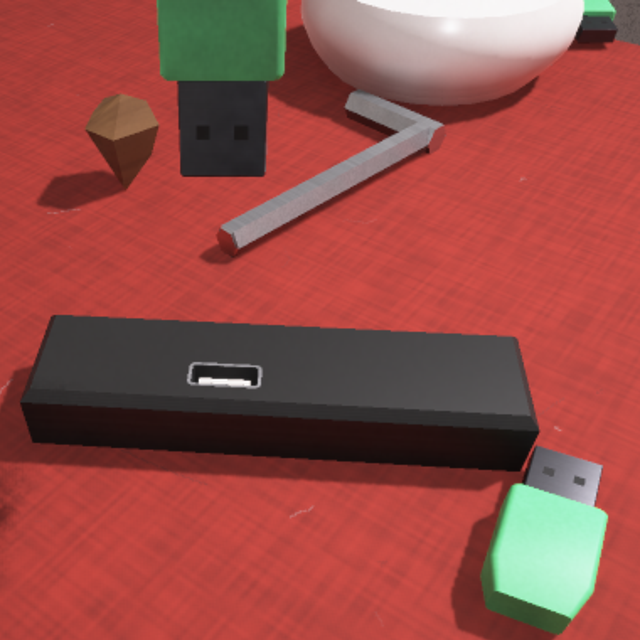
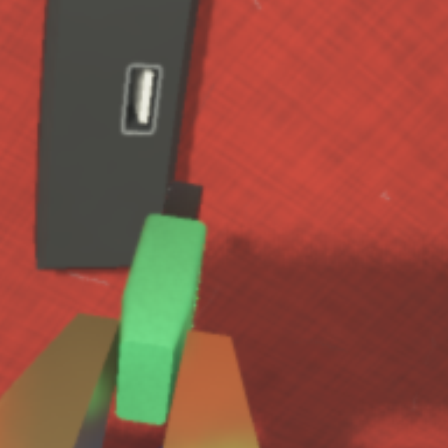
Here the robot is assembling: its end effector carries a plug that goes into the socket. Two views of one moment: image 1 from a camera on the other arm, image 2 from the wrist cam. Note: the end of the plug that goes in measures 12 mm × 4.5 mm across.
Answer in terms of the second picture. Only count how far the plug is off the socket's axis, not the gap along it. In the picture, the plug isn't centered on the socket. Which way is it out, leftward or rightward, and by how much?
Rightward, 1 mm
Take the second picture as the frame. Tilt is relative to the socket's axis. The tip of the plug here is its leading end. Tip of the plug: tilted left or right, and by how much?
Right by 16°
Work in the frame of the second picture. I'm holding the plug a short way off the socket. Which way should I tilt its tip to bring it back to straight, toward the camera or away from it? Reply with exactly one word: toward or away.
toward
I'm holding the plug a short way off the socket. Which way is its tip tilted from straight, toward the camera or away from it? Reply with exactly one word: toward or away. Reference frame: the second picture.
away
